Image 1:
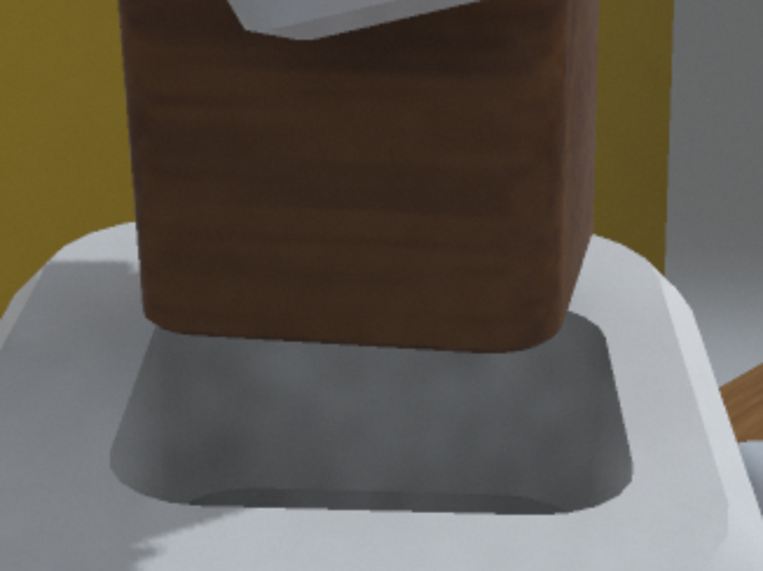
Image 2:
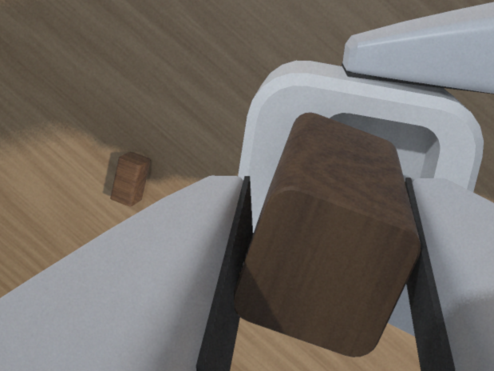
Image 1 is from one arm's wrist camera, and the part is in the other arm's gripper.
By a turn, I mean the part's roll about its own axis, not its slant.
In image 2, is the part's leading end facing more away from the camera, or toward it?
away

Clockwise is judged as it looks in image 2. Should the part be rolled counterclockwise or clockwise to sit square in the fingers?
counterclockwise

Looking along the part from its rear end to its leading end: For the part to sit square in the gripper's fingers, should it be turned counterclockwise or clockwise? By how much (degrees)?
counterclockwise, 20 degrees
